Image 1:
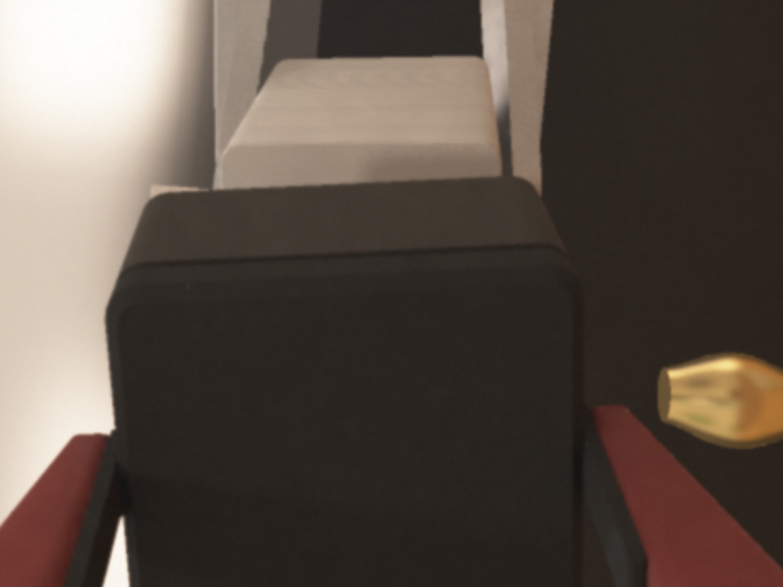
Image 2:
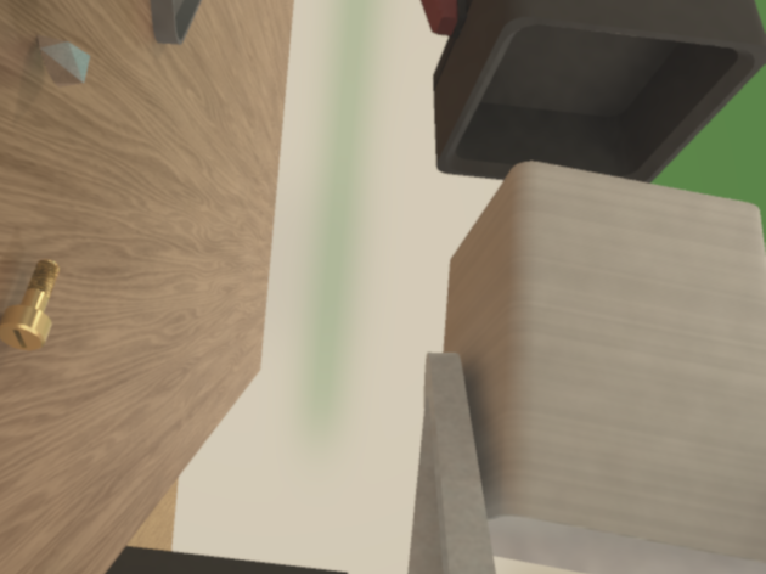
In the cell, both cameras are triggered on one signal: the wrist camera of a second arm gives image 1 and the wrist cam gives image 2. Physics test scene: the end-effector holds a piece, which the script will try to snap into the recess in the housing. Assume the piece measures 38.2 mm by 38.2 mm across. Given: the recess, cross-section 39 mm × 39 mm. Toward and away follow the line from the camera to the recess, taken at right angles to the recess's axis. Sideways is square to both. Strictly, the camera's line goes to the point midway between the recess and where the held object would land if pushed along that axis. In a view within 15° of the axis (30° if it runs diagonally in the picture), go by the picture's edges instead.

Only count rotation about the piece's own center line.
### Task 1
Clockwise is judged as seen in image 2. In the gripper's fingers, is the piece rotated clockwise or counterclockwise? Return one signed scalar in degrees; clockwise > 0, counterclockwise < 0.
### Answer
10

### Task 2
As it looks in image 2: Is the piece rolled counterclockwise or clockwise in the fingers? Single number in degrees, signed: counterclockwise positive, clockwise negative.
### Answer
-10

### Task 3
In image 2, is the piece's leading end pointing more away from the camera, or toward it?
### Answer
away

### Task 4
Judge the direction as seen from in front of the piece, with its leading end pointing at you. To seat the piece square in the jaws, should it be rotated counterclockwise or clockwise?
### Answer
clockwise

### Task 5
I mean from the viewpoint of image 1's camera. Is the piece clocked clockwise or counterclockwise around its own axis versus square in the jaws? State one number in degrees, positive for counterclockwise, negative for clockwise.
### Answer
10
